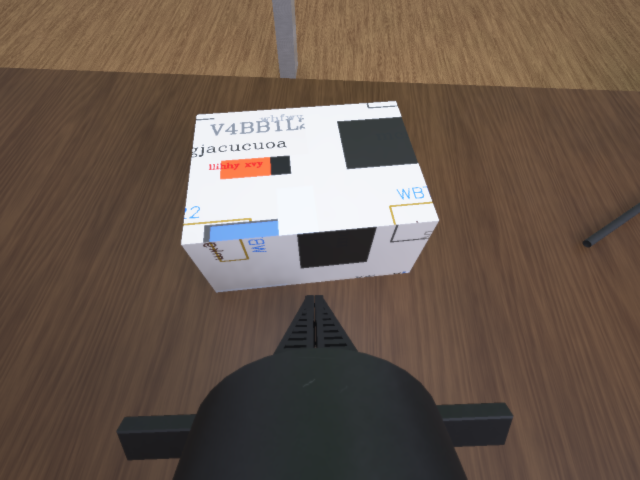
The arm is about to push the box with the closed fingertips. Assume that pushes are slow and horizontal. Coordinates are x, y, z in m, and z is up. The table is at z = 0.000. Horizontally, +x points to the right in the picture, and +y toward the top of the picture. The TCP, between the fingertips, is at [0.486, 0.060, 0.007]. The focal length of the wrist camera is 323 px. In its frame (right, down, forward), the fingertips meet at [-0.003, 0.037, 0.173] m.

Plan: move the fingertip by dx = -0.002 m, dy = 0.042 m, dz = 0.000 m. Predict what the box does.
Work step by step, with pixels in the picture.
The push goes from [314, 308] to [311, 240].
In the picture, it goes mostly up.
The center of mass is at [306, 196]. Projected to the push's height, it's at [307, 217].
The push's line passes through the center of mass.
Pushing up, through the center of mass, slides it with almost no turn.
Answer: It slides along with almost no turn.

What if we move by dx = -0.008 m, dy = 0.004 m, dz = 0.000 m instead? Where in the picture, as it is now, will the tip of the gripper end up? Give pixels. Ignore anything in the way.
[300, 301]

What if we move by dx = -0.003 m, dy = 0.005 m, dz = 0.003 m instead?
[309, 296]
